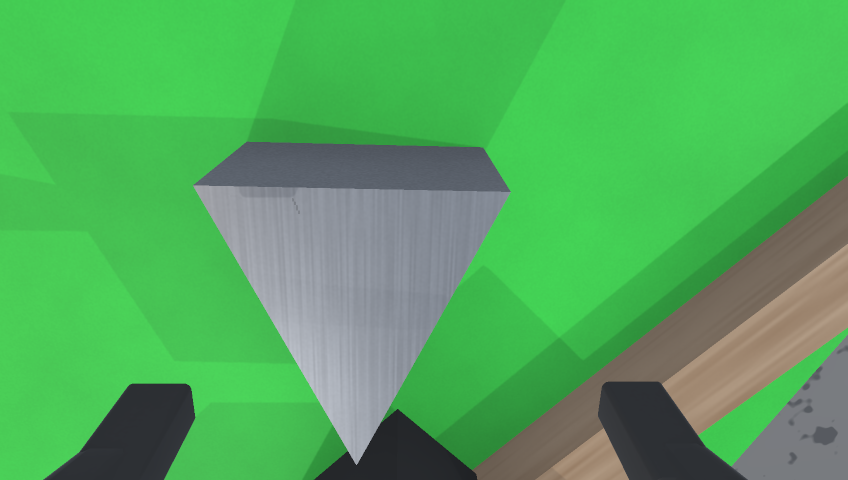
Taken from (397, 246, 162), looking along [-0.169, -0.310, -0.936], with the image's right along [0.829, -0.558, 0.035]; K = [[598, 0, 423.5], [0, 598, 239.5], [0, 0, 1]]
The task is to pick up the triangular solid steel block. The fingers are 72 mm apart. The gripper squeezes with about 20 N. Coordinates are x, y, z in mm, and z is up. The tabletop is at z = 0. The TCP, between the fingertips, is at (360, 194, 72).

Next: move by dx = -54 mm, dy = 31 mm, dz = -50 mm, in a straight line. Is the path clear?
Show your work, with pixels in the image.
Path of the gripper's tip: (399, 400) to (157, 300)
Height above the table: 72 mm to 22 mm
After 44 mm, a finger hits the triangular solid steel block at (412, 322).
Answer: No

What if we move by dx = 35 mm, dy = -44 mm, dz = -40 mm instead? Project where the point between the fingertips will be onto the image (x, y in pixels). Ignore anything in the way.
(610, 356)

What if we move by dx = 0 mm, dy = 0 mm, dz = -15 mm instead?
(398, 357)

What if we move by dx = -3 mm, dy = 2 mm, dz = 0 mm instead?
(376, 401)
